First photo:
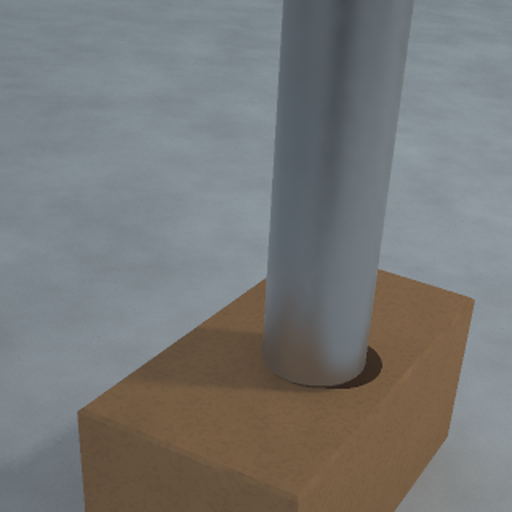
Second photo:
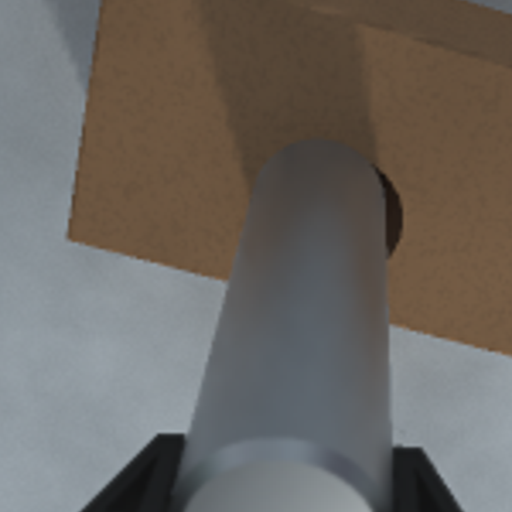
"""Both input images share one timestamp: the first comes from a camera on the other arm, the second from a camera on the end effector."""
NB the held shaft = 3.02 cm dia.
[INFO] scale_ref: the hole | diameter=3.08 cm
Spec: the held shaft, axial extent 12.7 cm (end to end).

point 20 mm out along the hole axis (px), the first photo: (337, 300)
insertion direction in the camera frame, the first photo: [-0.11, 0.83, 0.55]
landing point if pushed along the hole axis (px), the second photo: (318, 201)

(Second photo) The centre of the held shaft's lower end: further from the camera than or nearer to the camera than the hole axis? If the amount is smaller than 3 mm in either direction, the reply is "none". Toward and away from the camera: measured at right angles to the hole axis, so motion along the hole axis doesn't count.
nearer
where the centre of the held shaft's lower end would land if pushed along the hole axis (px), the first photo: (313, 364)
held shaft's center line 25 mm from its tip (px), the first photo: (320, 287)
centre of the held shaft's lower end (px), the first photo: (313, 362)
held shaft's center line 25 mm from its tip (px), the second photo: (313, 244)
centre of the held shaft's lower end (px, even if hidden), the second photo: (318, 202)
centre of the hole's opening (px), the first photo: (330, 360)
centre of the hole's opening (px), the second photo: (336, 220)
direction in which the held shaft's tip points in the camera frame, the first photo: [-0.11, 0.83, 0.55]

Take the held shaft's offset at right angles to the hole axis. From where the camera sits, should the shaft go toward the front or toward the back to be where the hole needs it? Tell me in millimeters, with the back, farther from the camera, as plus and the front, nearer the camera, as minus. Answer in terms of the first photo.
+3 mm

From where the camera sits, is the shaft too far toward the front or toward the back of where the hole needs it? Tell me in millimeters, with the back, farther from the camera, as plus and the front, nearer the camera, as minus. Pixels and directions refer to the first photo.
-3 mm
